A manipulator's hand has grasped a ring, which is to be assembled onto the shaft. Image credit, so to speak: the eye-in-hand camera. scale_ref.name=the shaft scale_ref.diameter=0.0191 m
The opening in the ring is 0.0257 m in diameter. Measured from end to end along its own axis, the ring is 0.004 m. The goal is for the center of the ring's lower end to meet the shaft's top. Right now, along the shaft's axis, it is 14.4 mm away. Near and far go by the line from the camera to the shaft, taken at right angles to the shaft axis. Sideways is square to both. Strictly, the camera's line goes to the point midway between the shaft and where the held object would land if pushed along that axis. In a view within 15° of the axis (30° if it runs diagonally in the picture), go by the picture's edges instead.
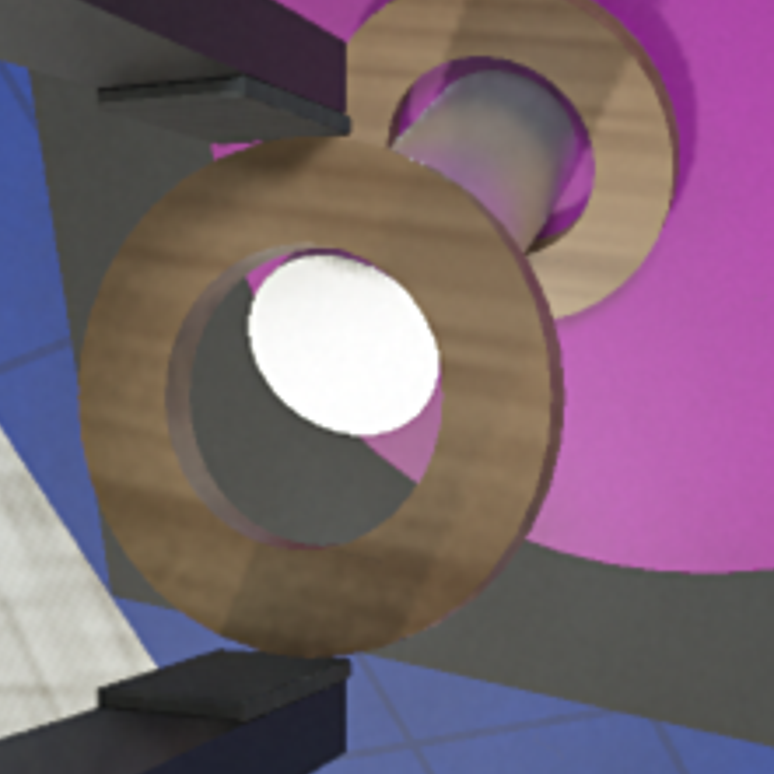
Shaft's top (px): (341, 346)
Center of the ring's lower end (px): (319, 396)
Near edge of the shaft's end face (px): (392, 280)
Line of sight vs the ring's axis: 25°
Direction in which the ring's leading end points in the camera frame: [0.42, 0.00, 0.91]
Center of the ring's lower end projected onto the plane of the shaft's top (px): (378, 320)
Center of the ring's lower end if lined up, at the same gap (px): (280, 423)
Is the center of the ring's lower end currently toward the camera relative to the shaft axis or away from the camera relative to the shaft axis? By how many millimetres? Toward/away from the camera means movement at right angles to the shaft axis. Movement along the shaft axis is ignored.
Toward, 5.1 mm
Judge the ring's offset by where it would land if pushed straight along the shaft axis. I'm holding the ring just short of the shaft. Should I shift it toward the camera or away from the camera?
I should shift it away from the camera.
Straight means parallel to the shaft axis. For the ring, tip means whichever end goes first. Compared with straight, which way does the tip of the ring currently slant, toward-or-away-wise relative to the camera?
Away from the camera
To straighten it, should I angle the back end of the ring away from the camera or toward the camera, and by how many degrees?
Away from the camera, 23 degrees
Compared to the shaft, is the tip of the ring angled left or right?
Right.
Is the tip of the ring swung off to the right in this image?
Yes.
